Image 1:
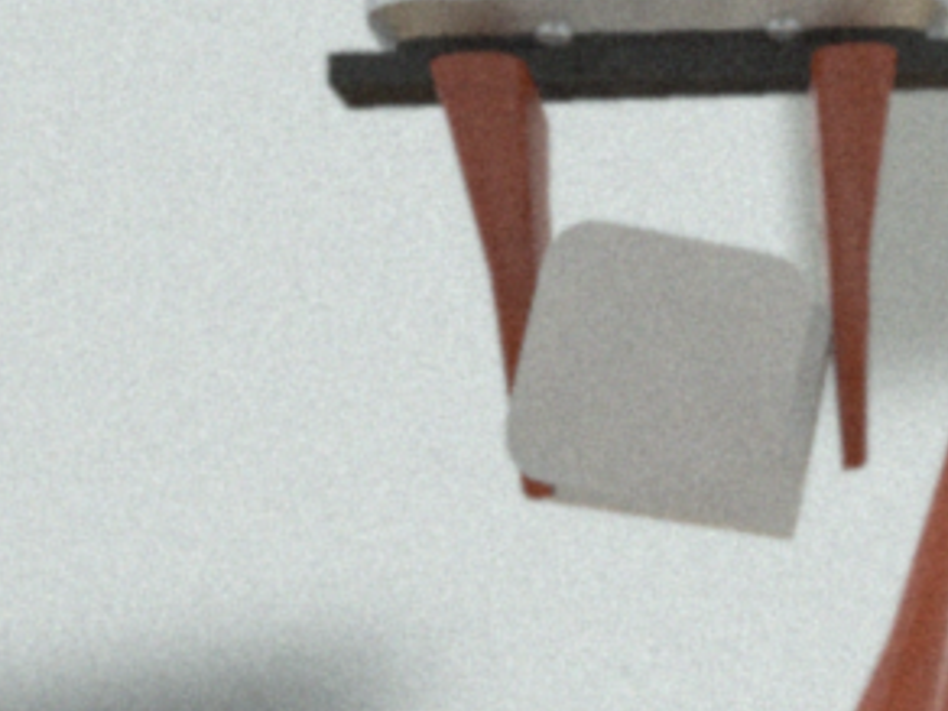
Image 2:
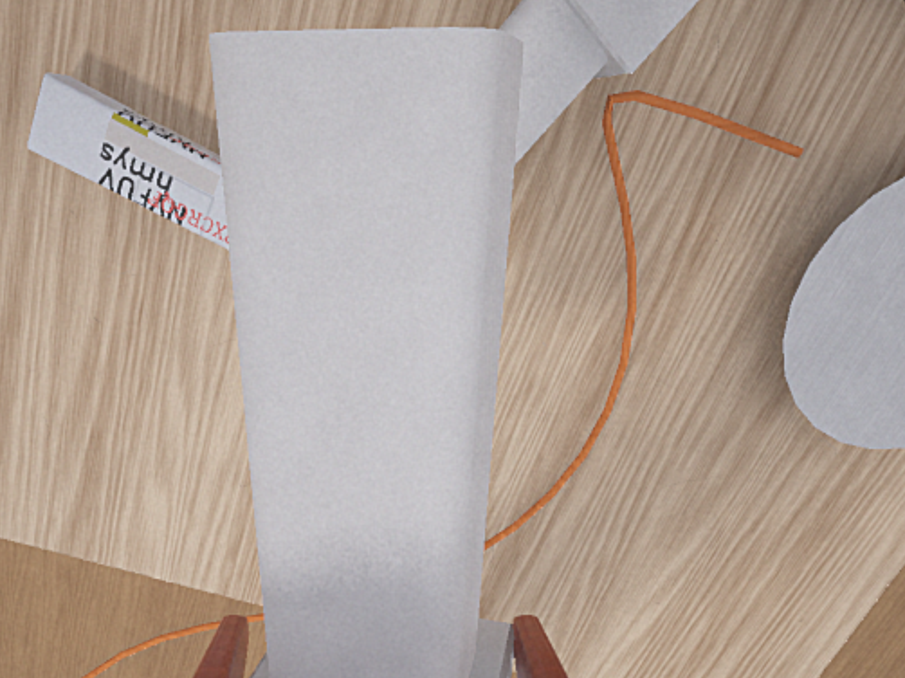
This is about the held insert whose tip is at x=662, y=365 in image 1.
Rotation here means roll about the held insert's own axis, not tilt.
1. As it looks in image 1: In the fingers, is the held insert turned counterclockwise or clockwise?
clockwise

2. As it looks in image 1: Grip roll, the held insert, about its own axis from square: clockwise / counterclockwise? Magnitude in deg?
15° clockwise

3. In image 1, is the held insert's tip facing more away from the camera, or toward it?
toward
